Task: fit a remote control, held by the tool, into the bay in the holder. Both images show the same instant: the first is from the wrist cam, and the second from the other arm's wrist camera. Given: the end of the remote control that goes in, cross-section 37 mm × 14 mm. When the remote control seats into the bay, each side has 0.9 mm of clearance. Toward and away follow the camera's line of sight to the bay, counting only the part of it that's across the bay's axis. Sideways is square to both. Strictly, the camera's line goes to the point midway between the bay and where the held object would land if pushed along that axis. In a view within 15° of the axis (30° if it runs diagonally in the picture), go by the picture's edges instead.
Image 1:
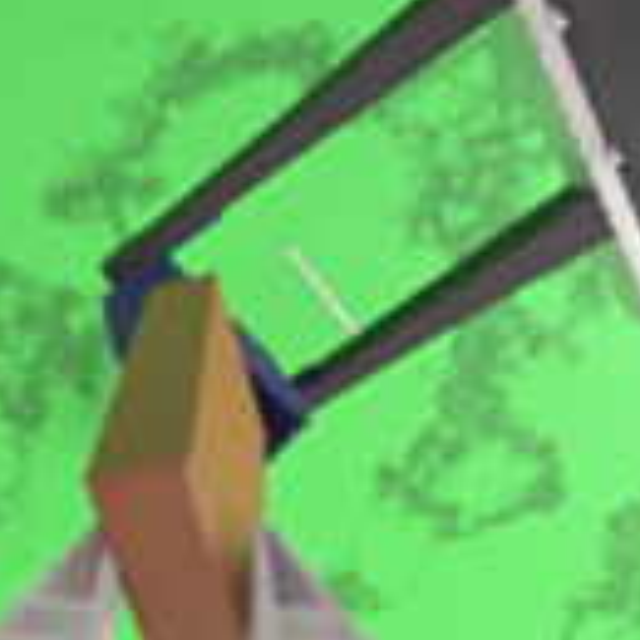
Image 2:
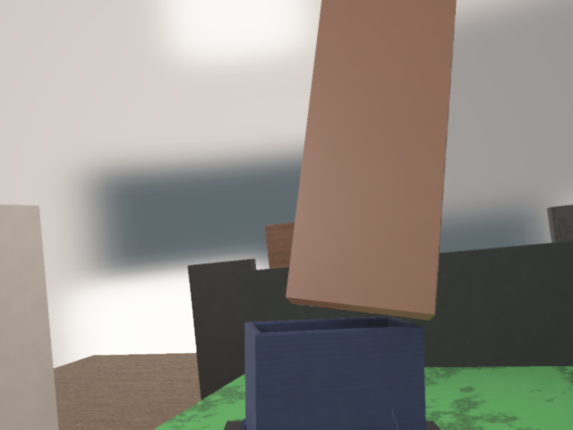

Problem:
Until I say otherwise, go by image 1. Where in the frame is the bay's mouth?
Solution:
[217, 391]
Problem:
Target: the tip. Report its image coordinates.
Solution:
[209, 362]
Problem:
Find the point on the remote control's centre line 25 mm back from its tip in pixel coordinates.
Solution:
[205, 395]
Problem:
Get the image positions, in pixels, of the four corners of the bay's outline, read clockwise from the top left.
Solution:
[179, 305], [301, 422], [252, 470], [128, 358]
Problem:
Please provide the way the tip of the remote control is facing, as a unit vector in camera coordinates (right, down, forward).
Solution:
[-0.03, -0.46, 0.89]
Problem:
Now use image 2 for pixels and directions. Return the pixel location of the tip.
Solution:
[360, 312]
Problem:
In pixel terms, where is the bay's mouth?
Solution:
[330, 324]
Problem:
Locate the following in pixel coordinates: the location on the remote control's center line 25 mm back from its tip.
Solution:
[369, 217]
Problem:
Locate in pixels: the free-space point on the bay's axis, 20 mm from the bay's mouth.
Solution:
[329, 248]
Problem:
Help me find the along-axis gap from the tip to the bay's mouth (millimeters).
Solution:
3.4
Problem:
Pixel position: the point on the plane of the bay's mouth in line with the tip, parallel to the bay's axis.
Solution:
[360, 325]
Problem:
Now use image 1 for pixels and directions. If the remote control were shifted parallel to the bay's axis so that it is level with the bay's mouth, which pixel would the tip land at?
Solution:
[207, 357]
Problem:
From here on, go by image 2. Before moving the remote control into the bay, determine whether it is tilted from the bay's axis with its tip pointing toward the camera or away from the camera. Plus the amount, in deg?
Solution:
8° toward
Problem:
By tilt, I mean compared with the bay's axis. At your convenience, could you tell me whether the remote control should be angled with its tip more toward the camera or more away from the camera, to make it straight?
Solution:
Away
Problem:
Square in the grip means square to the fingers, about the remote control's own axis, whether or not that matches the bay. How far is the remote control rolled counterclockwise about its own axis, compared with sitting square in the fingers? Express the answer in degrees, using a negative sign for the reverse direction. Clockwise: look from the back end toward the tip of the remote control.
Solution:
19
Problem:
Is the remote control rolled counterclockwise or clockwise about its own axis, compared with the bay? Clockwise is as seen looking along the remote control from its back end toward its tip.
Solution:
clockwise
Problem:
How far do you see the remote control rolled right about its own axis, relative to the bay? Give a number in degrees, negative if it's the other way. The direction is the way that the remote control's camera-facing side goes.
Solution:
-29
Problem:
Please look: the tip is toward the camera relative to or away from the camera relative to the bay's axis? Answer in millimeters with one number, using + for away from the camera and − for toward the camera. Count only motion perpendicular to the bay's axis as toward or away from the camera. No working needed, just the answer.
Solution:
-1.4
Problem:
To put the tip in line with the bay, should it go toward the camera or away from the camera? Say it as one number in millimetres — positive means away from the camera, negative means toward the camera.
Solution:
1.4
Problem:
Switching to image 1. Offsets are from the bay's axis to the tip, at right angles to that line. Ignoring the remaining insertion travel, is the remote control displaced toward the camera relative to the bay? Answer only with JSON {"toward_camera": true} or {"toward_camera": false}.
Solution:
{"toward_camera": true}
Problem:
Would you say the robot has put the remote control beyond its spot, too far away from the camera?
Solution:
No
